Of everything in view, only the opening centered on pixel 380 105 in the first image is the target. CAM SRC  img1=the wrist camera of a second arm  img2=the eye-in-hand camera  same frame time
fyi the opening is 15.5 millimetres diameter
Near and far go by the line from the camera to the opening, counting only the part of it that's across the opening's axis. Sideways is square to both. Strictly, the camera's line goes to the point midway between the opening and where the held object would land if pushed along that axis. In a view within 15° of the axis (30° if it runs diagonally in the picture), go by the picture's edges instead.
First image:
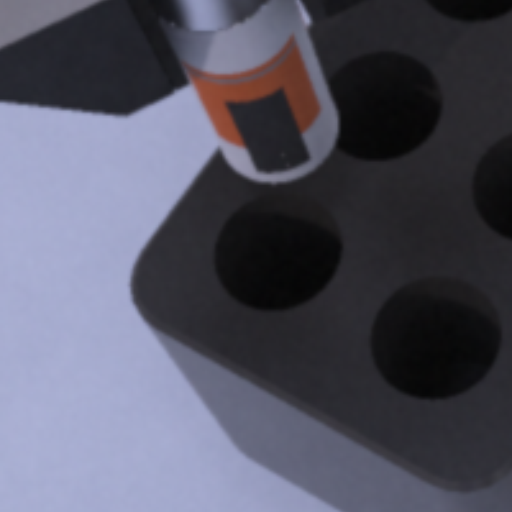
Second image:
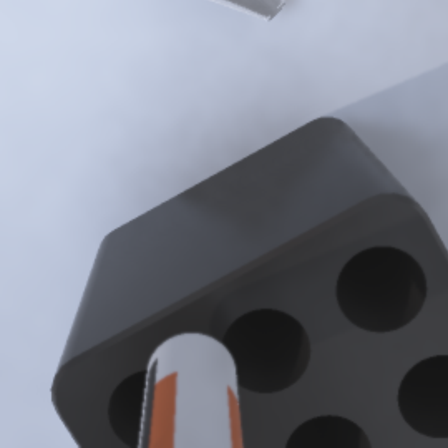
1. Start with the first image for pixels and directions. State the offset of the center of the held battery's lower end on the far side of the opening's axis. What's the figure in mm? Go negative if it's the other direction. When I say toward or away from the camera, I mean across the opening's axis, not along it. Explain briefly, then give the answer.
The first image: tip at x=279, y=130, opening at x=380, y=105
The second image: tip at x=191, y=373, opening at x=265, y=351
Let g be the gap along the axis, d the offset away from the first image's camera, and s the offset to the right in the first image
s ≈ -12.5 mm
In the first image it looks 0.8 mm out along the axis: 0.48 g + 0.88 d + 0.05 s = 0.8
In the second image it looks 1.4 mm out along the axis: 0.55 g - 0.79 d + 0.26 s = 1.4
Solving: g = 6.0 mm, d = -1.7 mm
=> -1.7
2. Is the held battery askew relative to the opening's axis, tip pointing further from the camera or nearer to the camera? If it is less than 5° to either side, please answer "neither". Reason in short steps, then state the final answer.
Tip at x=279, y=130
20 mm back along its center line: x=245, y=49
If it were straight, that would be at x=244, y=49
The difference has a component of 0.4 px nearer to the camera
At about 7.74 px/mm, that's 0.4 / 7.74 = 0.1 mm
Its rear end leans asin(0.1 / 20) = 0° that way
=> neither
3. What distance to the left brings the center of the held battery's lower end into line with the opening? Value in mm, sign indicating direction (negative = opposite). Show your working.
Tip at x=279, y=130, opening at x=380, y=105
Gap along the axis ≈ 6.1 mm
Pushed straight in, it lands at x=288, y=152
Its miss has a component of 102.5 px to the left
Scale that way ≈ 8.18 px/mm
Offset = 102.5 / 8.18 = 12.5 mm
=> -12.5
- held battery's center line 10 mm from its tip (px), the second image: x=191, y=417
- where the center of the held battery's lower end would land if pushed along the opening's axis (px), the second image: x=192, y=350
